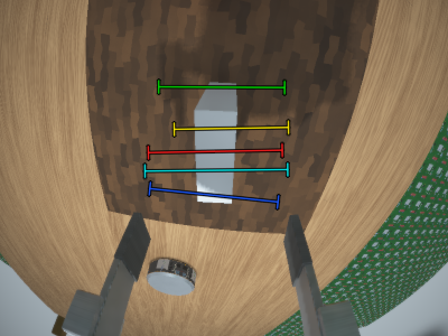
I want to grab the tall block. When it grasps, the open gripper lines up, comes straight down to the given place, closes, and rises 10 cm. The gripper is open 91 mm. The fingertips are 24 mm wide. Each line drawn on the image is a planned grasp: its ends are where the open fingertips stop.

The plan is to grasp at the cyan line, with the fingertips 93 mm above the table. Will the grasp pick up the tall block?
No
